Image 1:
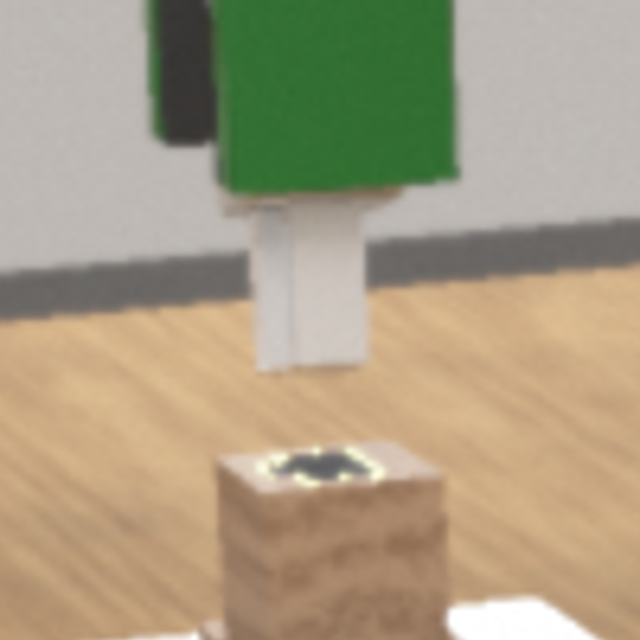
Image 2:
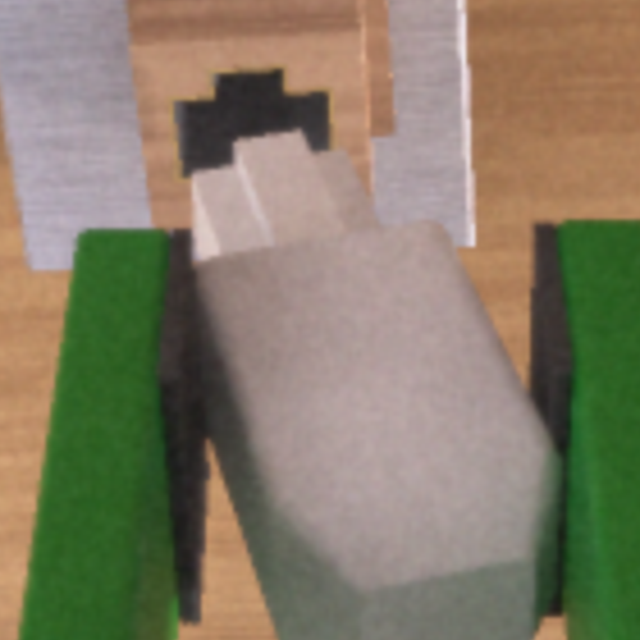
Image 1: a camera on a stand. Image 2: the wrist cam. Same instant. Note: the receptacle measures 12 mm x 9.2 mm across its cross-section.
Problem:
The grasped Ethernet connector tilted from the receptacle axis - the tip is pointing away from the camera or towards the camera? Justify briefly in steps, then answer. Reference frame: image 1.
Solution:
If it were straight, the grasped Ethernet connector would be seen about 79° from end-on
It's seen about 94° from end-on
Its back end leans 94 - 79 = 15° away from the camera, so its tip points towards the camera
=> towards
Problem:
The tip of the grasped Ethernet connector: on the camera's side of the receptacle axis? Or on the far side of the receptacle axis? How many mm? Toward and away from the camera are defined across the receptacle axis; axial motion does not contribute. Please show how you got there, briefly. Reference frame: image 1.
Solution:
Image 1: tip at [320, 370], receptacle at [328, 466]
Image 2: tip at [269, 195], receptacle at [253, 134]
Let g be the gap along the axis, d the offset away from image 1's camera, and s the offset to the right in image 1
s ≈ -0.2 mm
In image 1 it looks 8.8 mm out along the axis: 0.98 g + 0.2 d = 8.8
In image 2 it looks 1.4 mm across the axis (right is positive): 0.99 d - 0.12 s = 1.4
Solving: g = 8.7 mm, d = 1.4 mm
=> far side, 1.4 mm
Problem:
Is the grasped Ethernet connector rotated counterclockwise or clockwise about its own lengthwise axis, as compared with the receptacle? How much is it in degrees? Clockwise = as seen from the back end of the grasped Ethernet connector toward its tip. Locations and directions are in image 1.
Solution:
clockwise, 3°
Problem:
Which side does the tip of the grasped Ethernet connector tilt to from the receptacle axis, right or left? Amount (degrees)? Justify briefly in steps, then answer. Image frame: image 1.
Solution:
Tip at [320, 370]
10 mm back along its center line: [315, 261]
If it were straight, that would be at [315, 263]
The difference has a component of 0.1 px right
At about 11.01 px/mm, that's 0.1 / 11.01 = 0.0 mm
Its back end leans asin(0.0 / 10) = 0° that way
=> 0°
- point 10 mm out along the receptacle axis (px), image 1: [322, 359]
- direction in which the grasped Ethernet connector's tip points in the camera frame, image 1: [0.05, 1.00, 0.00]
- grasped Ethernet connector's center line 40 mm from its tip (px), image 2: [419, 558]
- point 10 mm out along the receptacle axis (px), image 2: [249, 204]
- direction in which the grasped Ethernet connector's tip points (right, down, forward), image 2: [-0.27, -0.60, 0.75]
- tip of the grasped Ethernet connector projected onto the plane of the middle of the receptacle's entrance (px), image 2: [271, 134]
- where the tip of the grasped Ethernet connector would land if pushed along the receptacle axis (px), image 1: [325, 463]
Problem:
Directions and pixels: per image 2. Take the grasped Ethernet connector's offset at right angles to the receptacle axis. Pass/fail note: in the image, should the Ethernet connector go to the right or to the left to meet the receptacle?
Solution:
To the left
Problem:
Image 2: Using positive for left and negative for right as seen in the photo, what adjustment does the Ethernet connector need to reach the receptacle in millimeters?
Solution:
+1.4 mm
